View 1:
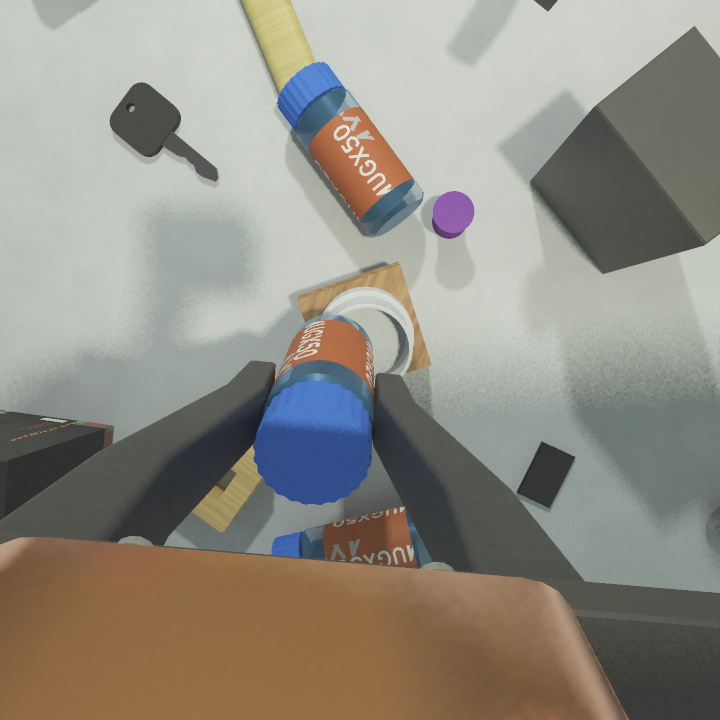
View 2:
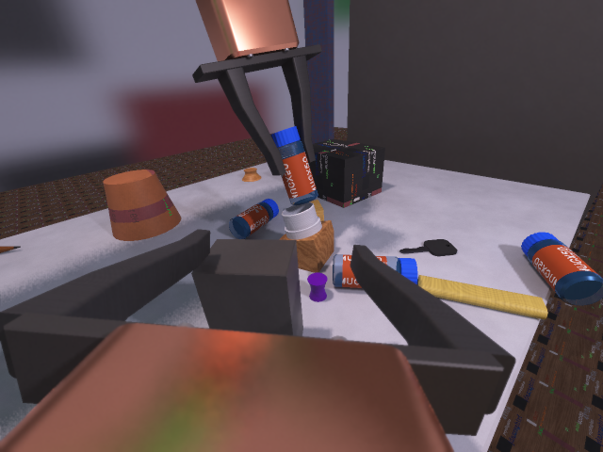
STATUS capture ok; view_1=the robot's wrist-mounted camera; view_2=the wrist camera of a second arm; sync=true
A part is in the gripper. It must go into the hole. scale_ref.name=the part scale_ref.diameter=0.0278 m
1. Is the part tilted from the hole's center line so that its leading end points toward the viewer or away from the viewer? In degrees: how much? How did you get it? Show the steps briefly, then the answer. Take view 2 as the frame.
If it were straight, the part would be seen about 74° from end-on
It's seen about 78° from end-on
Its back end leans 78 - 74 = 4° away from the viewer, so its leading end points toward the viewer
Final answer: 4° toward
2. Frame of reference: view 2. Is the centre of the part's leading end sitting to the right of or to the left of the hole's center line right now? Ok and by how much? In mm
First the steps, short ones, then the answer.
Leading end at [305, 200], hole at [297, 208]
Gap along the axis ≈ 3.1 mm
Pushed straight in, it lands at [305, 203]
Its miss has a component of 9.6 px to the right
Scale that way ≈ 1.04 px/mm
Offset = 9.6 / 1.04 = 9.2 mm
Final answer: 9.2 mm right
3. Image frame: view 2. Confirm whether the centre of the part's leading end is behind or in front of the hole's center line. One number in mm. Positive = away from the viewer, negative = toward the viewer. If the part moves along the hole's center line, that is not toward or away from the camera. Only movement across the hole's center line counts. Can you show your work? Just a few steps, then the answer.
View 2: leading end at [305, 200], hole at [297, 208]
View 1: leading end at [332, 352], hole at [366, 350]
Let g be the gap along the axis, d the offset away from view 2's camera, and s the offset to the right in view 2
s ≈ 9.3 mm
In view 2 it looks 4.9 mm out along the axis: 0.96 g + 0.29 d - 0.01 s = 4.9
In view 1 it looks -11.6 mm across the axis (right is positive): -0.66 d - 0.75 s = -11.6
Solving: g = 3.1 mm, d = 7.0 mm
Final answer: 7.0
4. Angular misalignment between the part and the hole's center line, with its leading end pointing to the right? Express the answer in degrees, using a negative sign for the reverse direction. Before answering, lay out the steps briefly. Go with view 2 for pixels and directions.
Leading end at [305, 200]
50 mm back along its center line: [288, 149]
If it were straight, that would be at [289, 149]
The difference has a component of 1.2 px to the left
At about 1.1 px/mm, that's 1.2 / 1.1 = 1.1 mm
Its back end leans asin(1.1 / 50) = 1° that way, so its leading end points to the right
Final answer: 1
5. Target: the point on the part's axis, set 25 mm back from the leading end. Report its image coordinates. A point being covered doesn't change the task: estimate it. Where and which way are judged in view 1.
[326, 381]
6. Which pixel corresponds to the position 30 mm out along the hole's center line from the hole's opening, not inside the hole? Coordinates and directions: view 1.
[368, 378]
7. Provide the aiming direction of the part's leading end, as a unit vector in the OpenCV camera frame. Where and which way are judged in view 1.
[0.02, -0.36, 0.93]
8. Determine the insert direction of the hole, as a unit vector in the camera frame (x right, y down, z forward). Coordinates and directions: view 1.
[-0.01, -0.29, 0.96]
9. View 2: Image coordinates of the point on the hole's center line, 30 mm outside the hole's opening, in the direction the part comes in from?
[287, 178]
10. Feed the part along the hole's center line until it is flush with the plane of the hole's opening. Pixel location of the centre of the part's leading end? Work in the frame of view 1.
[332, 349]
